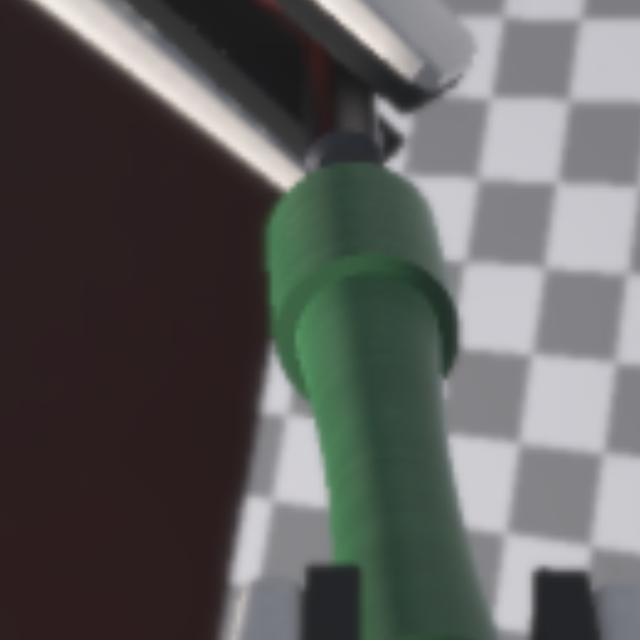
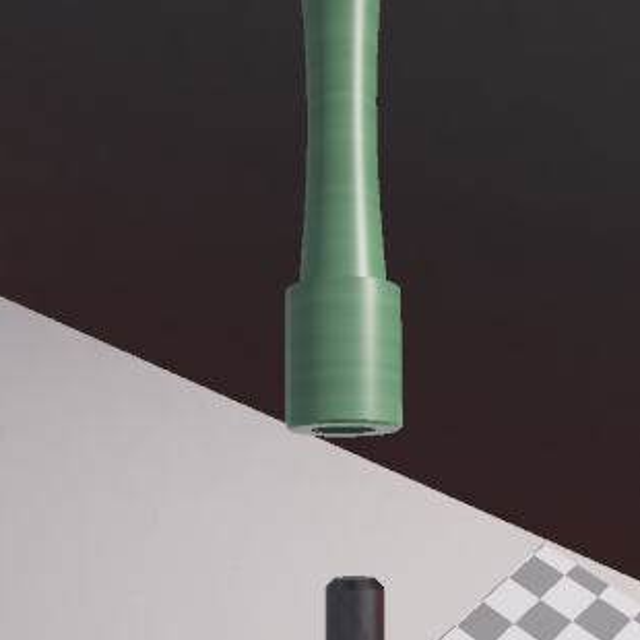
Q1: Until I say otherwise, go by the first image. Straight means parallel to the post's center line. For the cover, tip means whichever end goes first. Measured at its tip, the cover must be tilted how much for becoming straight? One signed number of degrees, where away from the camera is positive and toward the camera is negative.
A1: +2°
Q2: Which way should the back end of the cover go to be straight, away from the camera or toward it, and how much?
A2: Toward the camera, 2 degrees.
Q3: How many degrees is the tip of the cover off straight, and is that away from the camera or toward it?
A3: 2°, toward the camera
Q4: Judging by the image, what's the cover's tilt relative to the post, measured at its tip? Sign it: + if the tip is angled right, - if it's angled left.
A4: -2°
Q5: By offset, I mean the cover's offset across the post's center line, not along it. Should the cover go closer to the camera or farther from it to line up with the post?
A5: Farther
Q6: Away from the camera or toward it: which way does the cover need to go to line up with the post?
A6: away
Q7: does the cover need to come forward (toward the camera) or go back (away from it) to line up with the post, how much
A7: back, 1.2 mm
